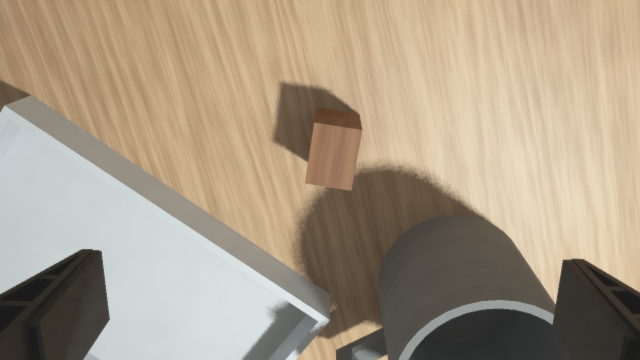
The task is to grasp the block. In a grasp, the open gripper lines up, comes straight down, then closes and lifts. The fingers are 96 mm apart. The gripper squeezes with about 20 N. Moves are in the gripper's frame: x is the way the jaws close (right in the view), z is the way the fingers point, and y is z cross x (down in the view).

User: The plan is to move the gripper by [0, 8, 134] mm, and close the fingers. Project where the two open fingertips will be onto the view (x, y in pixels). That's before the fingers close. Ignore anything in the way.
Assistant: [221, 149] and [442, 153]

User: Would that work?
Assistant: Yes

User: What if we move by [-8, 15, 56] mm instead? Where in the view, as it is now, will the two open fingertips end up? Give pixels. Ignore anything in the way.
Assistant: [150, 237] and [458, 243]
